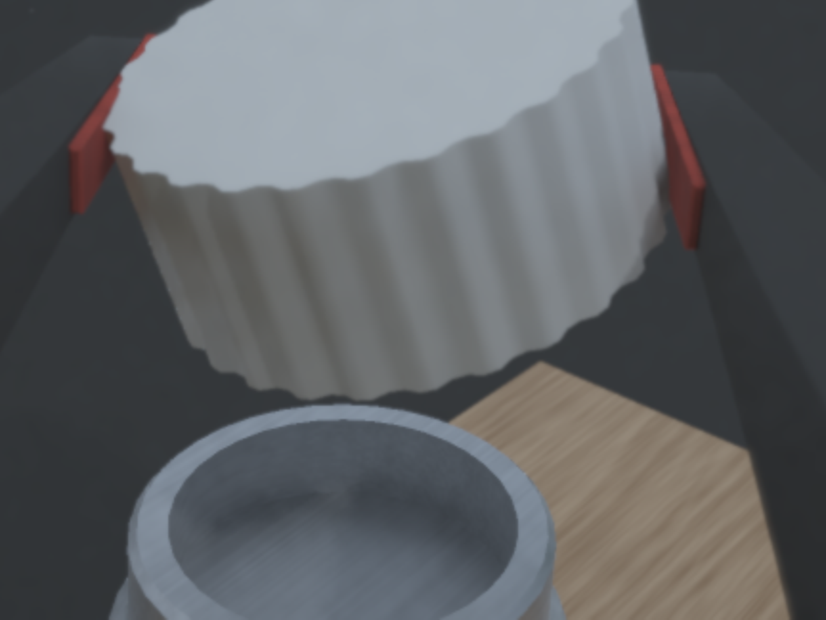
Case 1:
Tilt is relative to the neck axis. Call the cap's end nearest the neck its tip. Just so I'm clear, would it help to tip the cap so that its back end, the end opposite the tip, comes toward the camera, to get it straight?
No

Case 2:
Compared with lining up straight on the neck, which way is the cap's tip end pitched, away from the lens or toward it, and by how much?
Away from the lens, 8°

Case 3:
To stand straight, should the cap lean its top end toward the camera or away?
away

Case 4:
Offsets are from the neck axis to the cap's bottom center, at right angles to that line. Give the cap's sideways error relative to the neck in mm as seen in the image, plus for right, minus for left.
+6 mm

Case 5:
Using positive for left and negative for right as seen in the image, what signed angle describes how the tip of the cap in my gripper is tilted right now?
-17°

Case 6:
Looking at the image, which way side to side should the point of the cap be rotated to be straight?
Left

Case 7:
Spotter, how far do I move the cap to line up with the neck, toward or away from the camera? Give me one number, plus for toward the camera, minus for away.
+1 mm

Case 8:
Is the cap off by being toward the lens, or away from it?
Away from the lens, 1 mm.
